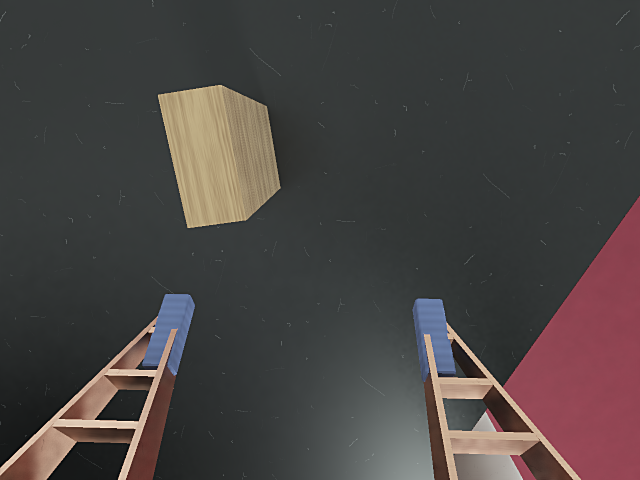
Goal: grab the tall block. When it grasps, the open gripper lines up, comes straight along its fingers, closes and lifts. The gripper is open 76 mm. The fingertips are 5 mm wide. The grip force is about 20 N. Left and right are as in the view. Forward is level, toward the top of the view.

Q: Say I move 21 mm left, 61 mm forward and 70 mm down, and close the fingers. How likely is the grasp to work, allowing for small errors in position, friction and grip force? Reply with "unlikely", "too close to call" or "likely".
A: unlikely

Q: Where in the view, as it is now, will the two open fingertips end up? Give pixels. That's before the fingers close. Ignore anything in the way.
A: (189, 123) and (348, 124)
